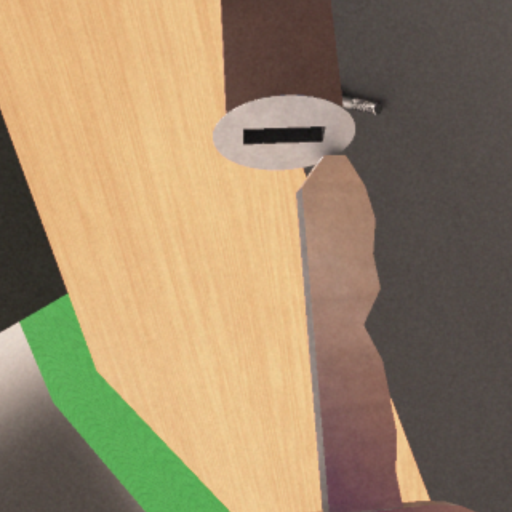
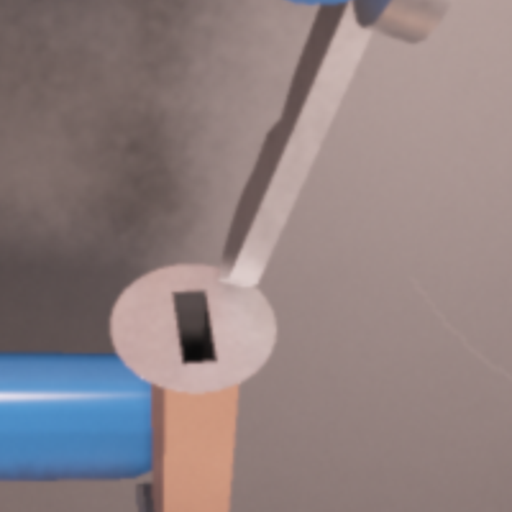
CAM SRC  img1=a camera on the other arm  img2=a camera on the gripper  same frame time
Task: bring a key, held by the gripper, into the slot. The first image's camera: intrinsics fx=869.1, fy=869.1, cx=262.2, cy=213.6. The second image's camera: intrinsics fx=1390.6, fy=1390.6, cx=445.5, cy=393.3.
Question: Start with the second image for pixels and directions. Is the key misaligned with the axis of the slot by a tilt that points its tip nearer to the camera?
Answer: yes
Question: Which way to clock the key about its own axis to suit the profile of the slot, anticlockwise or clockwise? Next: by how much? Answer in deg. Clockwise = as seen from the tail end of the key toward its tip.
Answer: anticlockwise, 9°
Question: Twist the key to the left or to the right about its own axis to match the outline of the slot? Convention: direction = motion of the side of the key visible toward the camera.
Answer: right
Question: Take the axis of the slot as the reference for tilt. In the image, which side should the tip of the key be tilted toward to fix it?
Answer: Right
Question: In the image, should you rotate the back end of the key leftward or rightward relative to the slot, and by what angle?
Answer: Leftward, 14°
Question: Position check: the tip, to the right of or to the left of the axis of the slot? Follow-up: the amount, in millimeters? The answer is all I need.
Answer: right, 2.8 mm
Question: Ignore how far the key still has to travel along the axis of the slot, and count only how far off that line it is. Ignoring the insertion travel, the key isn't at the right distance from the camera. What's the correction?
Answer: Bring it closer to the camera.
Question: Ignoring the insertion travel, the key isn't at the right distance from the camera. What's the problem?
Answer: It's too far from the camera.
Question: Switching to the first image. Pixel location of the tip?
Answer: [331, 158]
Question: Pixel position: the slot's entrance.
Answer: [283, 135]
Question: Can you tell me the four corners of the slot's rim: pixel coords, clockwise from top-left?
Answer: [243, 128], [325, 125], [323, 141], [243, 144]
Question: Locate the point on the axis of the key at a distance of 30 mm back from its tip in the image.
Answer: [362, 492]
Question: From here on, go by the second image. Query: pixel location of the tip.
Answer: [233, 275]
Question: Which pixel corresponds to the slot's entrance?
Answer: [194, 326]
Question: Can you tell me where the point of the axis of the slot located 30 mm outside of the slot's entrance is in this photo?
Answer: [205, 24]
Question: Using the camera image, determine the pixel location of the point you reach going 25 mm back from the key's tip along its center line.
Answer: [338, 33]
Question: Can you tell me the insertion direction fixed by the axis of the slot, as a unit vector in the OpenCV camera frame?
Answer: [-0.17, 0.58, 0.80]
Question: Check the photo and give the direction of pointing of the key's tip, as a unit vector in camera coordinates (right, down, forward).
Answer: [-0.39, 0.60, 0.69]
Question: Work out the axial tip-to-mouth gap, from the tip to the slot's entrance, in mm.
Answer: 0.5 mm
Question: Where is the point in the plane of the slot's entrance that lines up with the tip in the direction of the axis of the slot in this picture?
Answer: [232, 278]
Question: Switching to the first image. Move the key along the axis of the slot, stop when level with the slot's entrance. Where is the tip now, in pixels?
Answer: [331, 153]
